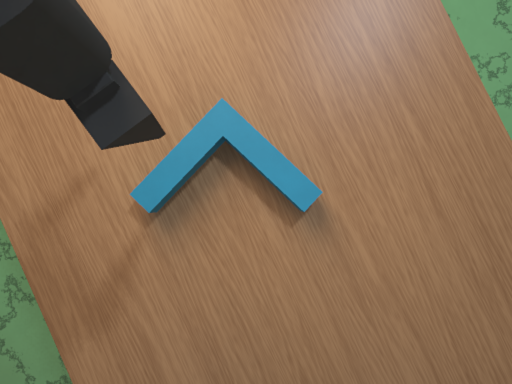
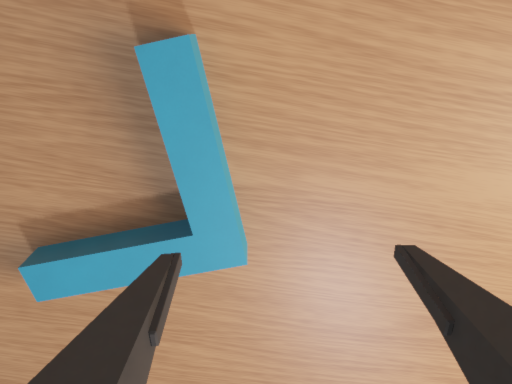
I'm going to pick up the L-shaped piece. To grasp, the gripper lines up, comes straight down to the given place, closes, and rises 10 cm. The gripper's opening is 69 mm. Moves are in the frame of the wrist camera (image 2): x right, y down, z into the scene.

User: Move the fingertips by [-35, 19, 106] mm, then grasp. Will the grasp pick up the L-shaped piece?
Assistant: No
